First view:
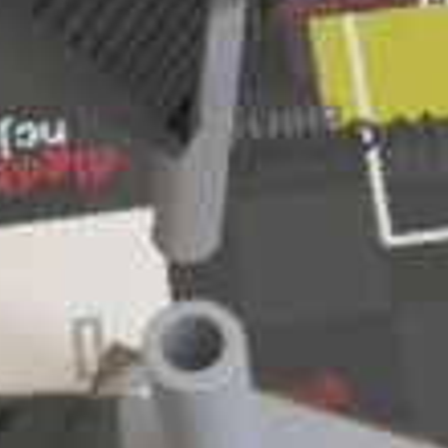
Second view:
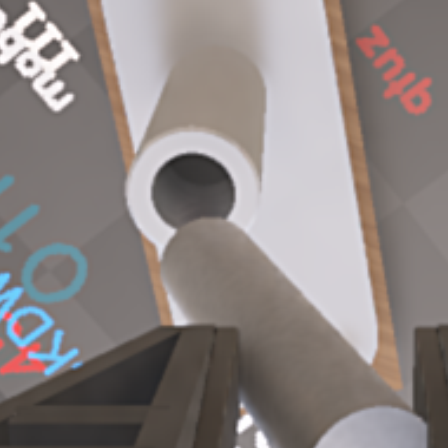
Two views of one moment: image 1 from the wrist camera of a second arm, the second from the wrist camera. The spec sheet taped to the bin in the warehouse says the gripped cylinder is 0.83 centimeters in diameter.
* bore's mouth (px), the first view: (192, 343)
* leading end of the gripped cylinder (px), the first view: (185, 237)
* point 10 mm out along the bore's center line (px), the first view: (186, 307)
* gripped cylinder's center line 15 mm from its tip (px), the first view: (193, 147)
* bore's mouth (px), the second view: (193, 193)
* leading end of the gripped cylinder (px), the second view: (208, 264)
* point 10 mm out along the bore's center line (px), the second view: (186, 223)
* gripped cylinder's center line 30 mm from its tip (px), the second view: (323, 409)
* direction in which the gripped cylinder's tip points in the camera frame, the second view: [-0.32, -0.34, 0.88]
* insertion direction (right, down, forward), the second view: [-0.03, -0.36, 0.93]
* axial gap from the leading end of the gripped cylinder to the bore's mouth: 23.2 mm
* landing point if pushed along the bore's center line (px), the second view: (220, 188)
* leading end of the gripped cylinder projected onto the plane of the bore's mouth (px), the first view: (200, 325)
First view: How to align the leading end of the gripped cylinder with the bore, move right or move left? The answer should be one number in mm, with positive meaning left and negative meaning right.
1.4
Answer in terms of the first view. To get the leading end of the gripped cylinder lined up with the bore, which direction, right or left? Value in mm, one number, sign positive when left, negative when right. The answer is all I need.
1.4
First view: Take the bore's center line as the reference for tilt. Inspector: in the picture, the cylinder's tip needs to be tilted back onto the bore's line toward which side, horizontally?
Right
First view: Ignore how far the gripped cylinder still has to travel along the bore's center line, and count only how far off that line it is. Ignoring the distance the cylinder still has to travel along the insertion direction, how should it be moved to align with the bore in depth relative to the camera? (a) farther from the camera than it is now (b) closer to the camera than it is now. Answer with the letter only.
b
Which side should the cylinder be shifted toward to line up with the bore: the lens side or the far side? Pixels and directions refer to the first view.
the lens side
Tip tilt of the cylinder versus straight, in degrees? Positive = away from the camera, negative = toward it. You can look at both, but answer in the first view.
-13°
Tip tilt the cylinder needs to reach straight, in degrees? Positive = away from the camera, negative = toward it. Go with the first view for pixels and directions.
+13°
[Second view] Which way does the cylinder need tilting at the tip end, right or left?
Right
